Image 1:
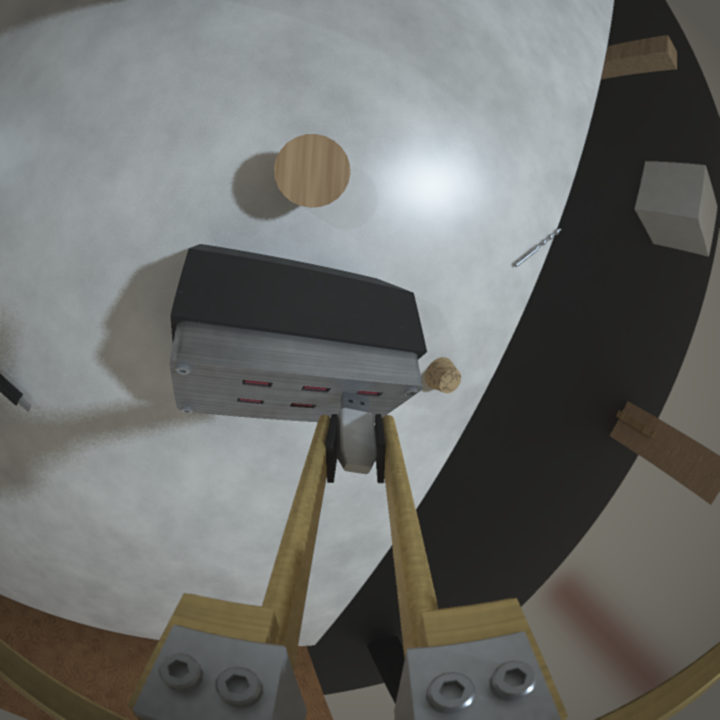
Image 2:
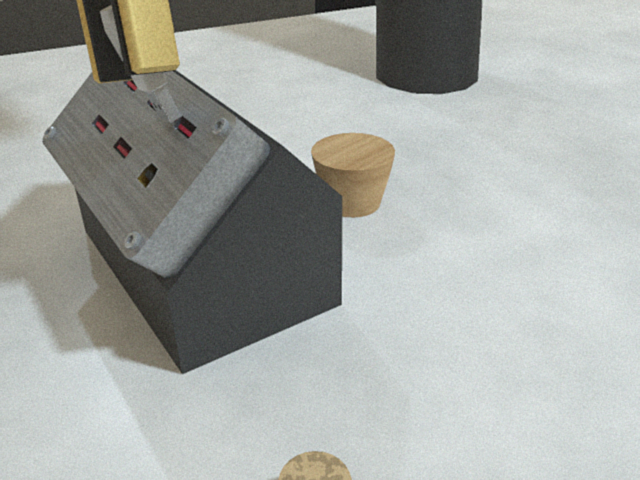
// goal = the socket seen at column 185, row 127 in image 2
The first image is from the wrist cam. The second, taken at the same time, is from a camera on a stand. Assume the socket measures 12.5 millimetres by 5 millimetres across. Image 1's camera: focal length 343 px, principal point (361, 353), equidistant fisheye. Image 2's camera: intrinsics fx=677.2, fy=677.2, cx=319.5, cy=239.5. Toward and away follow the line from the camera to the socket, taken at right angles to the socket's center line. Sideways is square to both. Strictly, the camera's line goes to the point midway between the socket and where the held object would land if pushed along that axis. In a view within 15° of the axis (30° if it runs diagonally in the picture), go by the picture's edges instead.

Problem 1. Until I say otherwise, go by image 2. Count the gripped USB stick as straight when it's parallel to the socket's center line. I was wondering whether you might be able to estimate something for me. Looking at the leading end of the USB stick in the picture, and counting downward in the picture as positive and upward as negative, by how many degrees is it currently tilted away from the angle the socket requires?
+24°

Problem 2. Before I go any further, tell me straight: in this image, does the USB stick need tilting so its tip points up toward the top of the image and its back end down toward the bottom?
Yes

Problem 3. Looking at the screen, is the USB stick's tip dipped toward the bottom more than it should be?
Yes

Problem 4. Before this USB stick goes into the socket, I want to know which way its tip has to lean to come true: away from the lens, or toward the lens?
Away from the lens

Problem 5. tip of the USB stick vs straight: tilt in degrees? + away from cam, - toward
-14°

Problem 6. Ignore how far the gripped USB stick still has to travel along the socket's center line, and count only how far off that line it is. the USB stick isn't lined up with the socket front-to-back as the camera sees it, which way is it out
back, away from the camera

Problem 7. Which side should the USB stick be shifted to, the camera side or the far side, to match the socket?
The camera side, 7 mm.

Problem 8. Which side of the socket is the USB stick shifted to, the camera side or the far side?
The far side, 7 mm.
